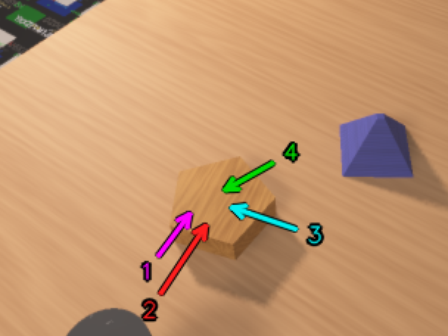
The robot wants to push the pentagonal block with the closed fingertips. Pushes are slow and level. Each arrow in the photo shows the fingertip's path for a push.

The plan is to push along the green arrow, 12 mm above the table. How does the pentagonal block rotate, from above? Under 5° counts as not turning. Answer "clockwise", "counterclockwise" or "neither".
counterclockwise
